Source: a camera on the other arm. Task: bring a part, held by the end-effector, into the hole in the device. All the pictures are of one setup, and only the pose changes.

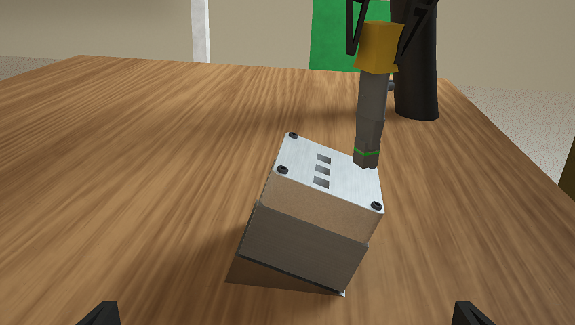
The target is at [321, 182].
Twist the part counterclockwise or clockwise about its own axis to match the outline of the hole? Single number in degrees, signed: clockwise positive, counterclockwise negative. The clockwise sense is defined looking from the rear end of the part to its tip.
32

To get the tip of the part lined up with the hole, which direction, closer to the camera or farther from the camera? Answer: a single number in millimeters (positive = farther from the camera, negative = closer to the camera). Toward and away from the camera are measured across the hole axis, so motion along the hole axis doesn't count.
24

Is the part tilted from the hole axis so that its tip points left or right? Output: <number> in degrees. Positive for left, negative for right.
-19

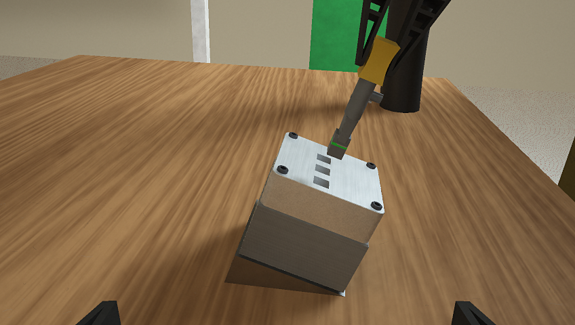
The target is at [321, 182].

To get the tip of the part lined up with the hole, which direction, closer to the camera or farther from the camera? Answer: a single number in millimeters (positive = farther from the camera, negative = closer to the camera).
0

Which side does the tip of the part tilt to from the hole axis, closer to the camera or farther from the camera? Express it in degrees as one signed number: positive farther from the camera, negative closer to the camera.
0

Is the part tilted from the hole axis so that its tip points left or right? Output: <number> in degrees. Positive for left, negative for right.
0

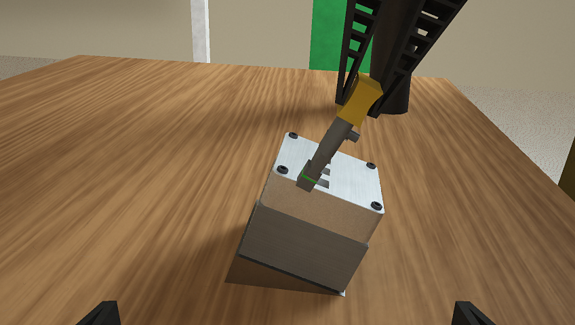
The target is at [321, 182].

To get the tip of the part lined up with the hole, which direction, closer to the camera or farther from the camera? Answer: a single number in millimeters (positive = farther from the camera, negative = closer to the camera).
16

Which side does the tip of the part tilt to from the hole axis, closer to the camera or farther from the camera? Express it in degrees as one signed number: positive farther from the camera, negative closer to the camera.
1

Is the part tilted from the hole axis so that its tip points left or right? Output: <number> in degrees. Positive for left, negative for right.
8

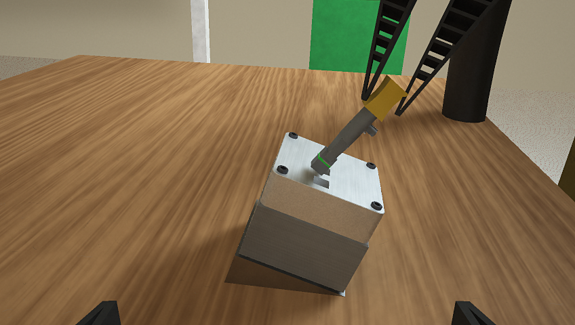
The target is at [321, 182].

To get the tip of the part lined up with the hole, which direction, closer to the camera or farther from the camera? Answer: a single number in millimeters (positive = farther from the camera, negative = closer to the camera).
-7

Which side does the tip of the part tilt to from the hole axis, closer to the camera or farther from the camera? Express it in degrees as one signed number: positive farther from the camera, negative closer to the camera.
-9

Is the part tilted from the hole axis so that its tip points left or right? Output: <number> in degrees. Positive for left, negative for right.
19

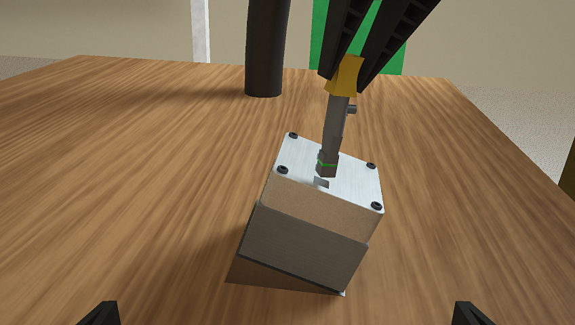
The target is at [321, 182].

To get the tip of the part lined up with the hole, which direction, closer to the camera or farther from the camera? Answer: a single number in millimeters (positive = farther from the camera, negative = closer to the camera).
4

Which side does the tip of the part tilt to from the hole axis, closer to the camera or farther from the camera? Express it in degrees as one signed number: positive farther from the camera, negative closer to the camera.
-3

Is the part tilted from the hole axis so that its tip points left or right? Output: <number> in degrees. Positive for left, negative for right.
-14

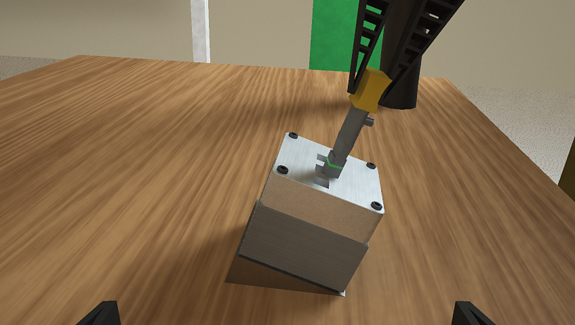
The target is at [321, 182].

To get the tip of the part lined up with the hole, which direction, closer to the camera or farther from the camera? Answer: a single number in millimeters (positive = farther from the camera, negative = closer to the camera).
-15

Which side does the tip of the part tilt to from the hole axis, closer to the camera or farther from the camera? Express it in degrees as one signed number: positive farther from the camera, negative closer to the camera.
0

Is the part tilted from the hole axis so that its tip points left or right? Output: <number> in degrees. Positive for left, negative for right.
0

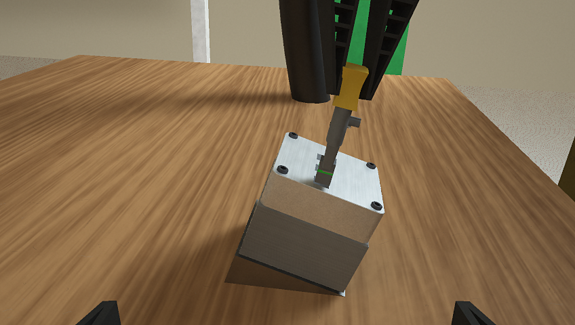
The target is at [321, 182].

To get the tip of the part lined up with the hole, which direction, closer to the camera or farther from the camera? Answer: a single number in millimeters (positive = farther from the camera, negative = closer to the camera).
3

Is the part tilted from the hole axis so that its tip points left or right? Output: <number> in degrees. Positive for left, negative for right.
-7
